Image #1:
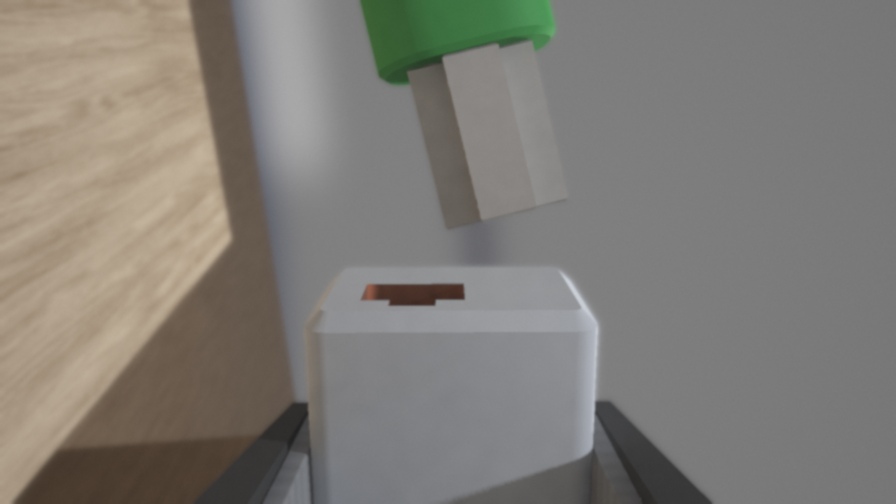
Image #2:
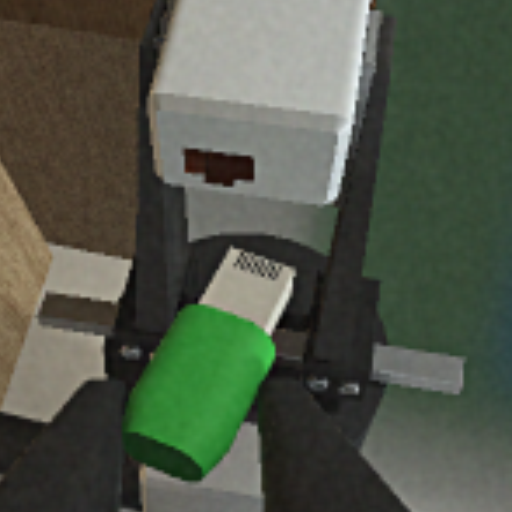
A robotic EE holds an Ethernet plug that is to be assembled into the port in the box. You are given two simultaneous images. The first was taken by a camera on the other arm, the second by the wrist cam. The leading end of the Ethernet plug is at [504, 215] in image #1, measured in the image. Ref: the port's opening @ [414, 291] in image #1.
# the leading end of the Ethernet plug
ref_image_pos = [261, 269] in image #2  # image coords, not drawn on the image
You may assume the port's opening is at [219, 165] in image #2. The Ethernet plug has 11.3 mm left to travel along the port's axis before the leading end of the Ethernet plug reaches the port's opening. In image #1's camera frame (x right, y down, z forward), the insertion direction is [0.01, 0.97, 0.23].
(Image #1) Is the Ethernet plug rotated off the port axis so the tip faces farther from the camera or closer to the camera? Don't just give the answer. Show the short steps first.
If it were straight, the Ethernet plug would be seen about 80° from end-on
It's seen about 88° from end-on
Its tail end leans 88 - 80 = 8° farther from the camera, so its tip points closer to the camera
Answer: closer
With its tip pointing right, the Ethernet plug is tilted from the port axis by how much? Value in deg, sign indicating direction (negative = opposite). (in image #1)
14
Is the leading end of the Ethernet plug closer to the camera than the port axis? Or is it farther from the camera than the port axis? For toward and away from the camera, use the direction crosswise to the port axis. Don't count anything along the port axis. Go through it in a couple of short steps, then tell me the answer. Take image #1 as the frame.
Image #1: tip at [504, 215], port at [414, 291]
Image #2: tip at [261, 269], port at [219, 165]
Let g be the gap along the axis, d the offset away from image #1's camera, and s the offset to the right in image #1
s ≈ 9.6 mm
In image #1 it looks 7.2 mm out along the axis: 0.96 g + 0.28 d - 0.02 s = 7.2
In image #2 it looks 15.8 mm out along the axis: 0.8 g - 0.59 d - 0.08 s = 15.8
Solving: g = 11.4 mm, d = -12.6 mm
Answer: closer
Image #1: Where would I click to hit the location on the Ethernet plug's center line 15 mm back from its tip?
[467, 61]
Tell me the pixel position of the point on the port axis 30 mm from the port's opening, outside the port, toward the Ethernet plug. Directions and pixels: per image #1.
[409, 24]
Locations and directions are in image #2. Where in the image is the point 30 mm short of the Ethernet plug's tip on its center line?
[188, 406]
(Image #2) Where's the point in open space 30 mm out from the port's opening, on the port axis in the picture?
[183, 322]
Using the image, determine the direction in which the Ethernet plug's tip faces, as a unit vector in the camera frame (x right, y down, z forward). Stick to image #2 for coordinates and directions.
[0.42, -0.74, 0.53]
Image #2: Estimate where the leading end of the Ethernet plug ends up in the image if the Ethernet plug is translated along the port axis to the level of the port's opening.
[271, 216]
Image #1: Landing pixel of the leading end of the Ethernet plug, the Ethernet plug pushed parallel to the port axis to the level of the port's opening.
[503, 326]
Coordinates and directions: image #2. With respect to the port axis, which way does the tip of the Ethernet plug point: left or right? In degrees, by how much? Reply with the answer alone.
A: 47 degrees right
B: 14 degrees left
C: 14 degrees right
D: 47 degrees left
C
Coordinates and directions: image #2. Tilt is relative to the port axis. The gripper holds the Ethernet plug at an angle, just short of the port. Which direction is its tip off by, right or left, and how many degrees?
Right, 14 degrees
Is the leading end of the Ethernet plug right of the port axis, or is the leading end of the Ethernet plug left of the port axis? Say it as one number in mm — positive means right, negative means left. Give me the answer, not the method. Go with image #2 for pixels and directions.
10.7
